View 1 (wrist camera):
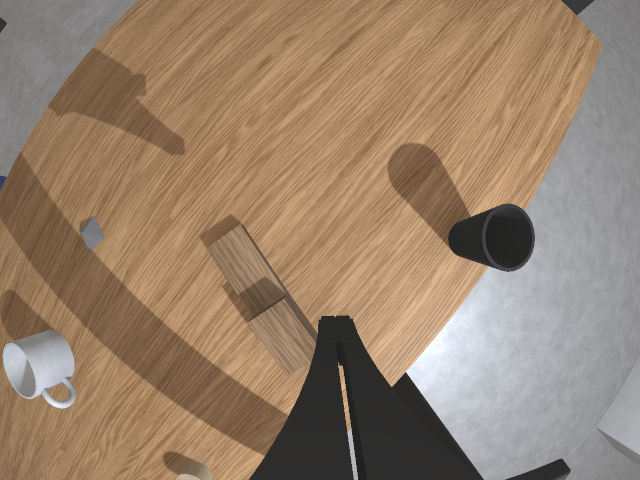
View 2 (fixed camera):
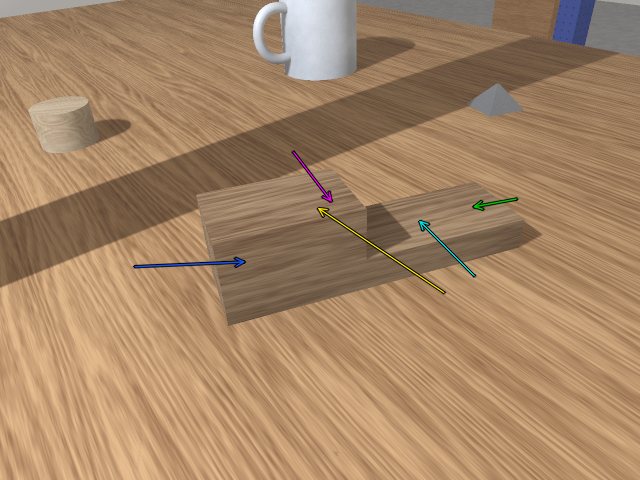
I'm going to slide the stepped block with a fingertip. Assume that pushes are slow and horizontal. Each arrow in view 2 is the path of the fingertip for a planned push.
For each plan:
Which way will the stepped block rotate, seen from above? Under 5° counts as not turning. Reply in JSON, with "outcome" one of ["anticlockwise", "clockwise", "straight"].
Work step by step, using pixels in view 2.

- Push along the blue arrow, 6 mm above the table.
Center of mass: (334, 238)
Path: (134, 266) to (243, 261)
The line of the push goes through the center of mass.
That leaves almost no lever to turn it.
Answer: {"outcome": "straight"}
